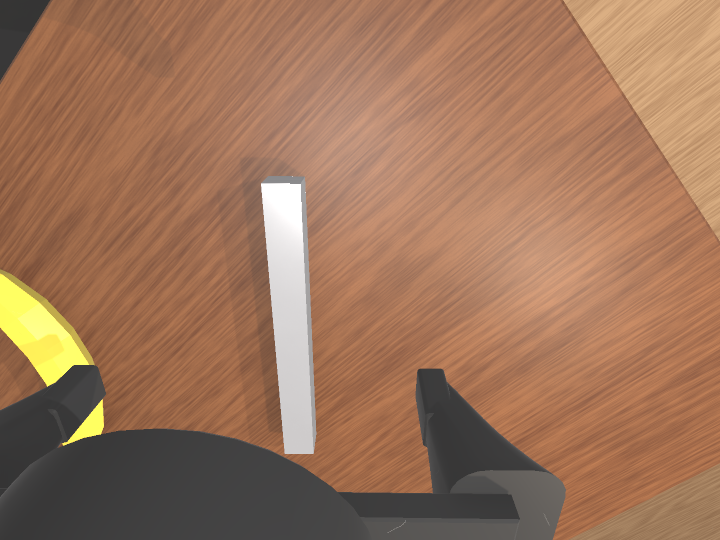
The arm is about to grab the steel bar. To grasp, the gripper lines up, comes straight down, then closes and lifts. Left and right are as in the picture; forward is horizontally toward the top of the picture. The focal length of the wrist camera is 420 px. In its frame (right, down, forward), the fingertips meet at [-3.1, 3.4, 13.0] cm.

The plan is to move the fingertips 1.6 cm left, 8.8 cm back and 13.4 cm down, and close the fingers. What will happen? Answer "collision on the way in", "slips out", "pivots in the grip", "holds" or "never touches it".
holds

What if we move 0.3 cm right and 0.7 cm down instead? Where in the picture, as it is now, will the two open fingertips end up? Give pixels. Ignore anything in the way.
[126, 365] and [424, 368]

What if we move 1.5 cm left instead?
[55, 379] and [367, 382]

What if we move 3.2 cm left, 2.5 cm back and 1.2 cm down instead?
[53, 413] and [320, 416]

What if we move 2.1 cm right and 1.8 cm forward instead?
[158, 331] and [491, 334]
